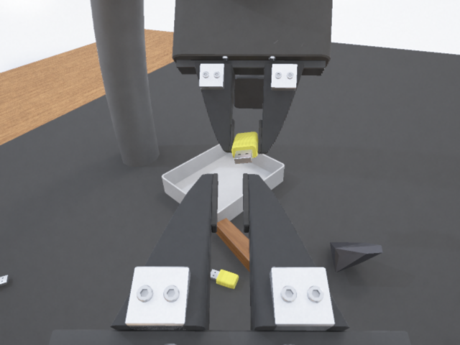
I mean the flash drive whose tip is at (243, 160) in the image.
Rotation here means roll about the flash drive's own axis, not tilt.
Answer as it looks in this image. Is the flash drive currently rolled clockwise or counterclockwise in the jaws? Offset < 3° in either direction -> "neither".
Counterclockwise
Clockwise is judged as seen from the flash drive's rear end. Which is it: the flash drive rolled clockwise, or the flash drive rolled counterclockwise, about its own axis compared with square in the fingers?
Clockwise
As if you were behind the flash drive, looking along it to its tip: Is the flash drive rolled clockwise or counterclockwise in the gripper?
Clockwise
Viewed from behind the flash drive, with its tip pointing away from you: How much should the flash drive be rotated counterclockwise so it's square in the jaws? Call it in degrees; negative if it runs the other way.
9
